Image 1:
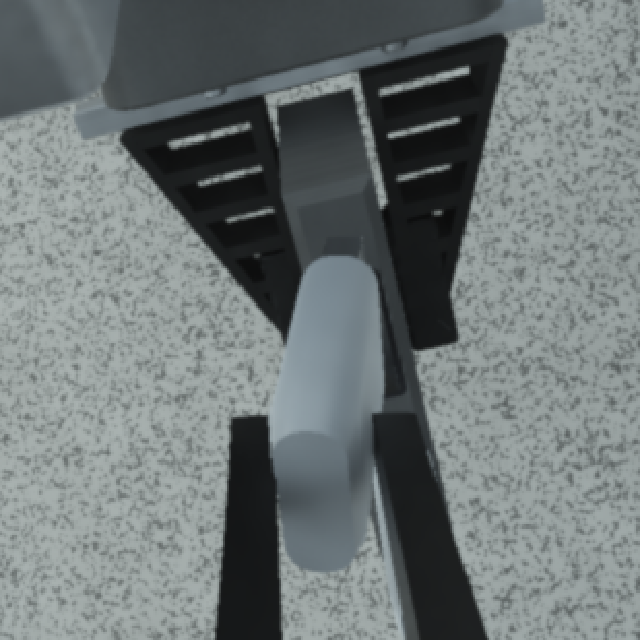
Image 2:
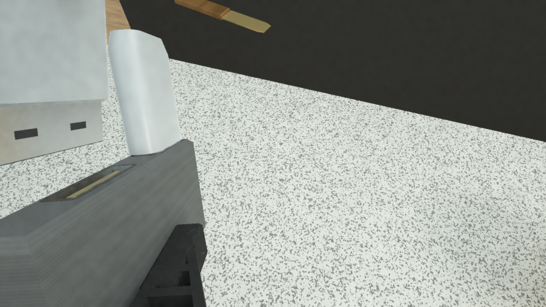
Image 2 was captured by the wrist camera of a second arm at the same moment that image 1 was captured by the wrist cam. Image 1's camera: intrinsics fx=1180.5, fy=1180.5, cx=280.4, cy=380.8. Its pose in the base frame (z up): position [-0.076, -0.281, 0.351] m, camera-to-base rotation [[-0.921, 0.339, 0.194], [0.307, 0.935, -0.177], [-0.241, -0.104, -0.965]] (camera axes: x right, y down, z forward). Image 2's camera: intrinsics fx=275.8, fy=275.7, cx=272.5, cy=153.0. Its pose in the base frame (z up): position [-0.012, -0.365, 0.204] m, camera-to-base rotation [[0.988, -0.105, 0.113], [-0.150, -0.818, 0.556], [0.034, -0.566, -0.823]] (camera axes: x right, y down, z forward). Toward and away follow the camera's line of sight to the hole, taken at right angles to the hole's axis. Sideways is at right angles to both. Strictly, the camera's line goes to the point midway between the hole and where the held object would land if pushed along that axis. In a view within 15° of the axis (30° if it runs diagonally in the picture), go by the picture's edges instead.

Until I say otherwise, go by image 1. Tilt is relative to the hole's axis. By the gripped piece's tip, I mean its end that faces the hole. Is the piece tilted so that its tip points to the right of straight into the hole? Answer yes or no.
yes
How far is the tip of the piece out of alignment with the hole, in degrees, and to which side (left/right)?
10 degrees, right
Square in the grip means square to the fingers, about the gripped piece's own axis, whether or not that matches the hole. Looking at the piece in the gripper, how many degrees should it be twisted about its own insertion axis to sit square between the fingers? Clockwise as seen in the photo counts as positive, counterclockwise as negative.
5°
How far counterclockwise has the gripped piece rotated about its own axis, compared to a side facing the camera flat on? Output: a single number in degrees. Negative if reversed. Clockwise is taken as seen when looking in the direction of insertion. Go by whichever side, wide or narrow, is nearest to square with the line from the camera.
13
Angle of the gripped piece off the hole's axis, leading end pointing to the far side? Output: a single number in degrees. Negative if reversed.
-1
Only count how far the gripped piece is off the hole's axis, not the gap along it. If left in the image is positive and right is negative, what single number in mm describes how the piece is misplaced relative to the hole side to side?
+2 mm
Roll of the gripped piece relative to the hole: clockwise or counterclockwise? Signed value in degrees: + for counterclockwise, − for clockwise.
-8
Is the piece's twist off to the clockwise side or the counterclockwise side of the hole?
clockwise
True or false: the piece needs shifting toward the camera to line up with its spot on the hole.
False
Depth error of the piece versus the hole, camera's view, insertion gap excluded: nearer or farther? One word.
nearer
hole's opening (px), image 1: (369, 338)
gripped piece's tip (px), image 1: (350, 302)
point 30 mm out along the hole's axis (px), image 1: (386, 432)
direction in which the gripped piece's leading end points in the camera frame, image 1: [0.14, -0.58, 0.80]
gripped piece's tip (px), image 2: (44, 150)
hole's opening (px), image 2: (96, 179)
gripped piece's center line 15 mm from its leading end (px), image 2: (35, 74)
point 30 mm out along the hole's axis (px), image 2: (67, 61)
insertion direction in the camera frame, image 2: [0.07, 0.97, 0.24]
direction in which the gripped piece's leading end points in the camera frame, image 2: [-0.10, 0.97, 0.24]
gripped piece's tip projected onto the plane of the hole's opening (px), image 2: (58, 202)
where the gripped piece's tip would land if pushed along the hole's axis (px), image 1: (345, 270)
